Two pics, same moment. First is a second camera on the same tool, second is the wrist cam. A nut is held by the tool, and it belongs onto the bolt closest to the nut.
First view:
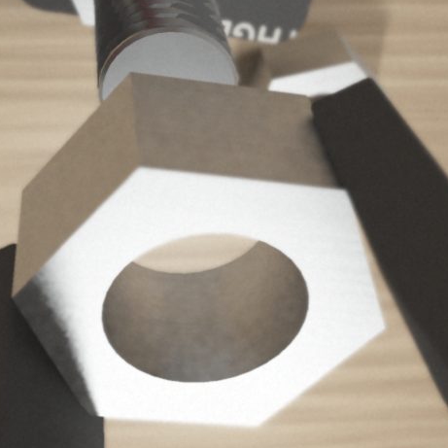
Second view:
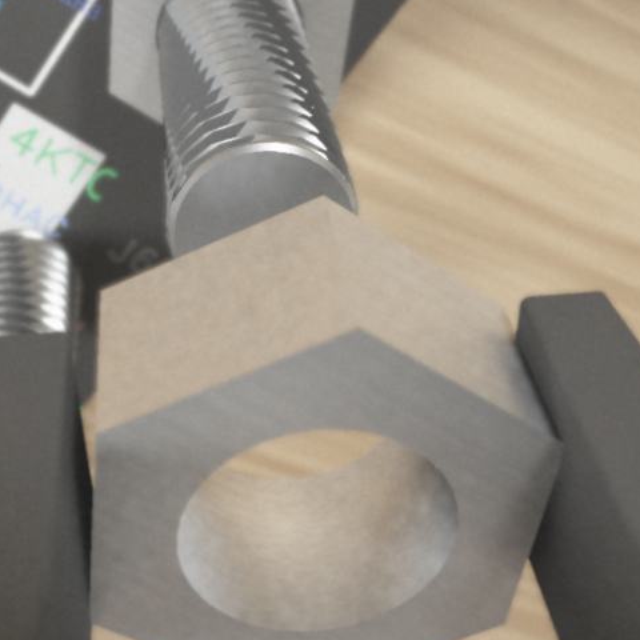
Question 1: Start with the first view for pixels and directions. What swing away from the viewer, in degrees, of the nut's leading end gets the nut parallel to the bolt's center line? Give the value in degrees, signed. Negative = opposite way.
0
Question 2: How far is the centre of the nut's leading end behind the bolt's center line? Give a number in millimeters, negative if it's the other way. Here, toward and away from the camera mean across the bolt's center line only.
0.0
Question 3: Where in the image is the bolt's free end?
(169, 92)
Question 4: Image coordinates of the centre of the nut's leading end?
(188, 205)
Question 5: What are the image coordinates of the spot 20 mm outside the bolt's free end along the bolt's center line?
(183, 178)
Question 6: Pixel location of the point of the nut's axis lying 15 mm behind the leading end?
(203, 299)
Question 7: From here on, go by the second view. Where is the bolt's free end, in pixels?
(264, 232)
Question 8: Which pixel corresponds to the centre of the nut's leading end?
(292, 389)
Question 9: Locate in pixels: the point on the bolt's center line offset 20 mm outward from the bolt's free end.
(285, 351)
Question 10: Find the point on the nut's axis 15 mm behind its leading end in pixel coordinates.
(315, 517)
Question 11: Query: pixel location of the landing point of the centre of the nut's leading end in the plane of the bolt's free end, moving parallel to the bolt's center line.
(264, 232)
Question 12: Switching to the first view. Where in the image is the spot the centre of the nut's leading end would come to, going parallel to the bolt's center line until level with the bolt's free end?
(168, 92)
